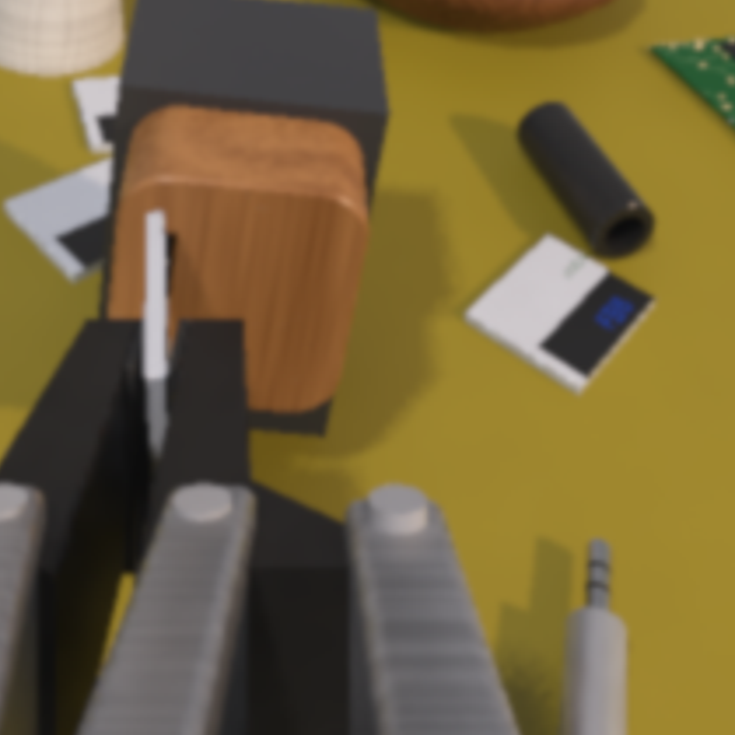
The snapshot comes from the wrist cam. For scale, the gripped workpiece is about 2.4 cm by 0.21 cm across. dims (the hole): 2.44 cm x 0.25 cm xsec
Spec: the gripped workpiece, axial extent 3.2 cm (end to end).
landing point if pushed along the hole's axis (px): [161, 267]
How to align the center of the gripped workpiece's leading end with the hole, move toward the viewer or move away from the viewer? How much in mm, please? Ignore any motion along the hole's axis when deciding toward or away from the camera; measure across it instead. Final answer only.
6.5 mm away
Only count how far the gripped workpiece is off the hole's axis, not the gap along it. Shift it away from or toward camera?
Away
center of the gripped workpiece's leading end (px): [158, 291]
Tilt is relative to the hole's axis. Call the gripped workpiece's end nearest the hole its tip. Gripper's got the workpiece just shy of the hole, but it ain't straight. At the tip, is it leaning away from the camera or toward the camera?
Away
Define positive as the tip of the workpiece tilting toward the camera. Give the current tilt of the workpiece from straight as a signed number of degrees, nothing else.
-8.8
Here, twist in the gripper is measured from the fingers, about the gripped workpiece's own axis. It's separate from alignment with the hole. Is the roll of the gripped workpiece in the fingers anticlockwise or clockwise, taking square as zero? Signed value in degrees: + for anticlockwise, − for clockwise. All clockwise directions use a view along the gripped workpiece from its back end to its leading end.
0.6
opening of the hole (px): [158, 304]
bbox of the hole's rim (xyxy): [142, 233, 175, 370]
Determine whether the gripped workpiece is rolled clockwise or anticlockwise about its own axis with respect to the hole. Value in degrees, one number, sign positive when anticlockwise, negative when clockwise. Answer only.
7.6
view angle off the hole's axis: 43.8°
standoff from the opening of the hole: 4.5 mm
